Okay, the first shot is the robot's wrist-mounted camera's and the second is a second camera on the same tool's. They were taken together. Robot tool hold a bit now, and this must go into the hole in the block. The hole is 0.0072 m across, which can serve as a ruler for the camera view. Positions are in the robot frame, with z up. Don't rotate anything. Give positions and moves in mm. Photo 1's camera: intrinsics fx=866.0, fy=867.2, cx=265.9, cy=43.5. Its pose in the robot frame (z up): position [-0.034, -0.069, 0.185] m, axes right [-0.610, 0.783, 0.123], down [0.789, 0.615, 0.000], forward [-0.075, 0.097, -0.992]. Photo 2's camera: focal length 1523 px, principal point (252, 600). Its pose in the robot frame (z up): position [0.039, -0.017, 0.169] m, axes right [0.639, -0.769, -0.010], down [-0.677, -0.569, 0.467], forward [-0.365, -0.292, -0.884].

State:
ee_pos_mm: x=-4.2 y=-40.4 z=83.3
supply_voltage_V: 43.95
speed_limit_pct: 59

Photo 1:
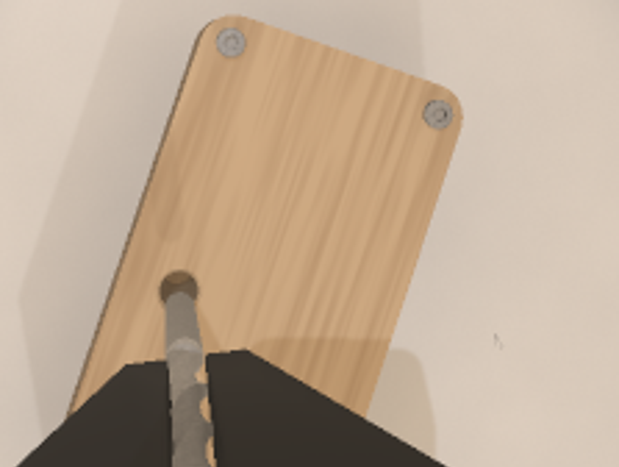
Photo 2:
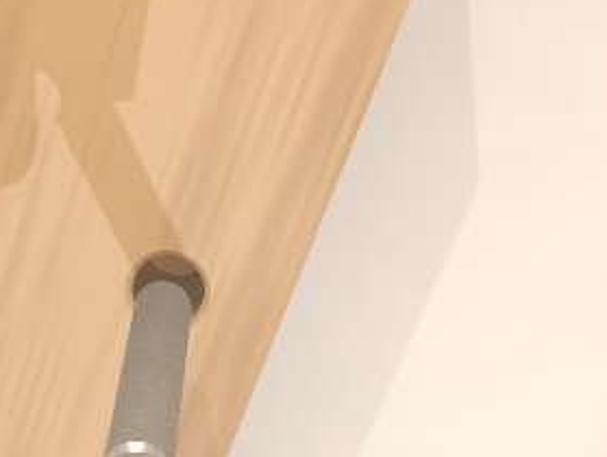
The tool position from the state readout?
x=-4.2 y=-40.4 z=83.3

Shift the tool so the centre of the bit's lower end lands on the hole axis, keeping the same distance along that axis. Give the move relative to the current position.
x=-0.6 y=-0.4 z=0.0

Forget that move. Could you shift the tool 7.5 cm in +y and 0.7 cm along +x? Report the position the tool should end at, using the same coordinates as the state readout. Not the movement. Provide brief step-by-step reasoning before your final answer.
Now at x=-4.2 y=-40.4 z=83.3
Move by x=7.0 y=75.0 z=0.0
x: -4.2 + 7.0 = 2.8
y: -40.4 + 75.0 = 34.6
z: 83.3 + 0.0 = 83.3
Answer: x=2.8 y=34.6 z=83.3

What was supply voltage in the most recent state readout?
43.95 V
